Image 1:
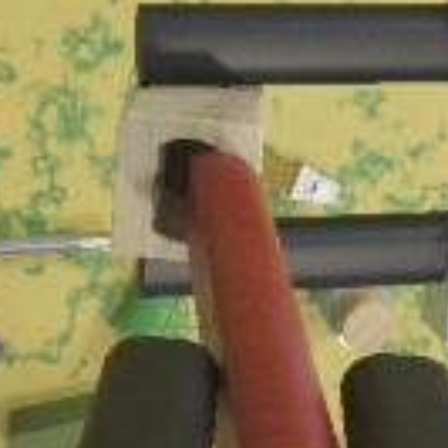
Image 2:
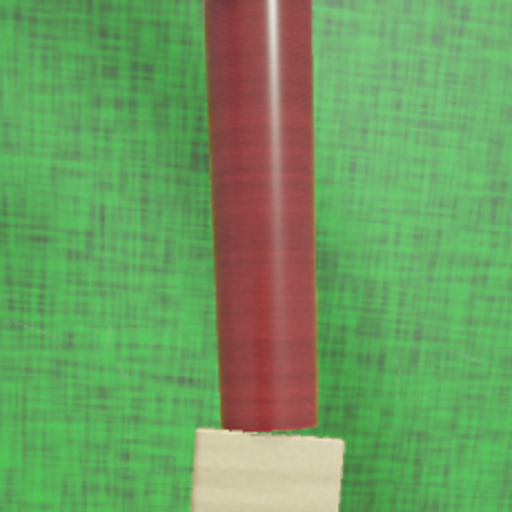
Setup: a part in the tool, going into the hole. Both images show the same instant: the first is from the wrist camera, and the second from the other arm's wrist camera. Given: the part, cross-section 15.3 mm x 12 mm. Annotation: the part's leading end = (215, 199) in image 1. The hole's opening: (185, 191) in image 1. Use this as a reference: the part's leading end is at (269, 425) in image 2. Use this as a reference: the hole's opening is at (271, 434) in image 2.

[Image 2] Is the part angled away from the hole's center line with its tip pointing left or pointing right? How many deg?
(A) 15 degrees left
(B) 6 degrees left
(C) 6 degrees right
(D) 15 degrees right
C

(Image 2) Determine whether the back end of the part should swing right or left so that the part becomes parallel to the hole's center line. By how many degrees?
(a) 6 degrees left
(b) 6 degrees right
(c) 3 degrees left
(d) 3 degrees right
b

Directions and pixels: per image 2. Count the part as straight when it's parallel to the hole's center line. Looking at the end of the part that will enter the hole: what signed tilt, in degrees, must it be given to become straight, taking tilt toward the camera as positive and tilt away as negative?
7°

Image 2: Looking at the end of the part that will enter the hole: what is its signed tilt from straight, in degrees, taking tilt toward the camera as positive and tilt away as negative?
-7°

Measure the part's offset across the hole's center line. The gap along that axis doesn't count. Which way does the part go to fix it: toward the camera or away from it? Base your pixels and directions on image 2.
Away from the camera, 5 mm.

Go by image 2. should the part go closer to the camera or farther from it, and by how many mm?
farther from the camera, 5 mm
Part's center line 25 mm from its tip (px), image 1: (229, 266)
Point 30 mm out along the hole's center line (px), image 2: (286, 240)
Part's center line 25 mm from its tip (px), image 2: (264, 256)
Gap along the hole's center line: 1 mm
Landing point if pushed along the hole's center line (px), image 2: (268, 434)
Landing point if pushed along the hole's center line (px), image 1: (215, 196)
